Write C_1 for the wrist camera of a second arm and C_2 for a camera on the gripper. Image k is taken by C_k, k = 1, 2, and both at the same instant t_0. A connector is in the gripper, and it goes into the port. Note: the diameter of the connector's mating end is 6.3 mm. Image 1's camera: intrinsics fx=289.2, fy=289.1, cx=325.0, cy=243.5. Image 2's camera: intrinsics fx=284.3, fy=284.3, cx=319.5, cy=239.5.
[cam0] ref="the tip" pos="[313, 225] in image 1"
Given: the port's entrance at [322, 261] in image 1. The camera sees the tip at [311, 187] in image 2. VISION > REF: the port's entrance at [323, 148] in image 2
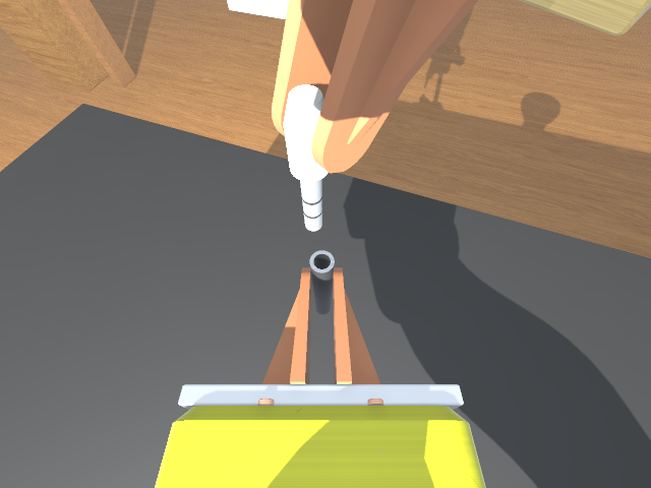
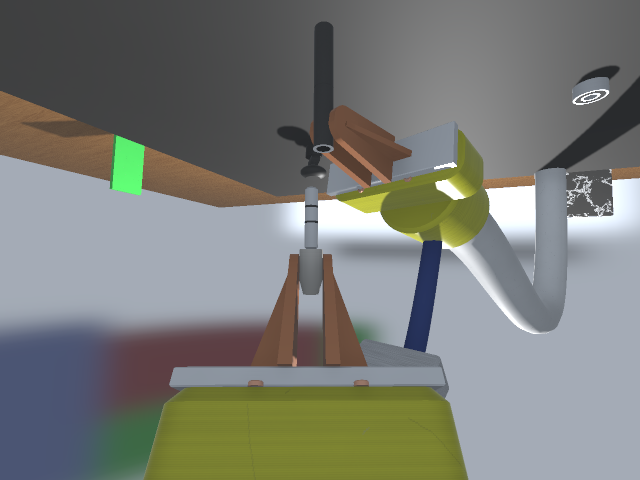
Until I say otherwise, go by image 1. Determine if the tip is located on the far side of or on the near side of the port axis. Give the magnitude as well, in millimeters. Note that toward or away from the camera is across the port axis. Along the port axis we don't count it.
5.2 mm to the far side
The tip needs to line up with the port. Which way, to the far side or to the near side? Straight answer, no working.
near side
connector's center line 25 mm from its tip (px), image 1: [310, 178]
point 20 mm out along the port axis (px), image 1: [321, 237]
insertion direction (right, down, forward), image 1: [0.00, 0.48, 0.88]
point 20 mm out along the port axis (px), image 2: [323, 188]
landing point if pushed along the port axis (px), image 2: [312, 147]
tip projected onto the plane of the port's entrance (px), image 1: [315, 250]
